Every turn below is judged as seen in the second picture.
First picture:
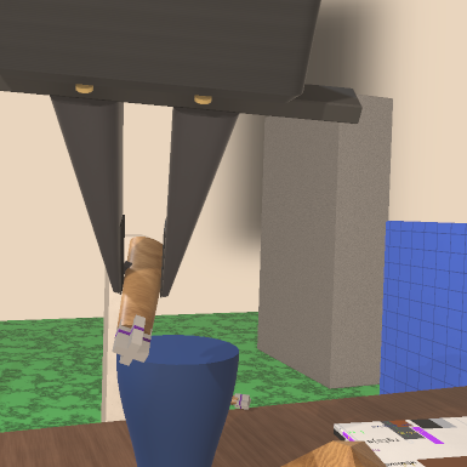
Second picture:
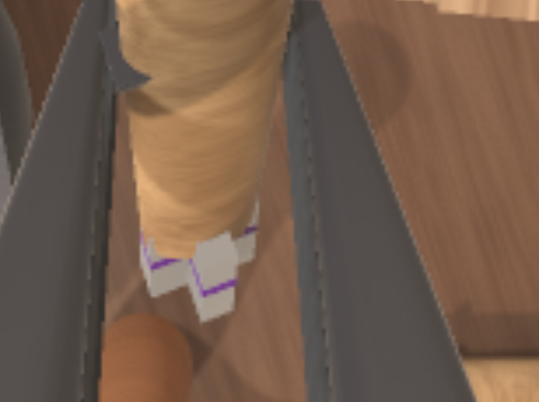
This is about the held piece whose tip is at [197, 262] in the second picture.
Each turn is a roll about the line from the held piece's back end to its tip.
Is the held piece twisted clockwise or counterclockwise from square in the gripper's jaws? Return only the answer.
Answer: counterclockwise

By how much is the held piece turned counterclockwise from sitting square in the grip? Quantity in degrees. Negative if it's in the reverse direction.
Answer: 20
